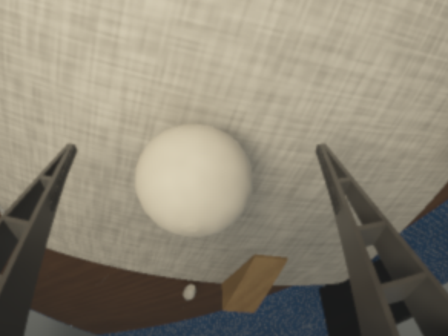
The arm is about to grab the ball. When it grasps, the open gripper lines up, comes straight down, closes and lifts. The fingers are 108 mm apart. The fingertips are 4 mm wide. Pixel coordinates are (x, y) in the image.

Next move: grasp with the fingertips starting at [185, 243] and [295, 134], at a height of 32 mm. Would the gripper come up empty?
Yes.
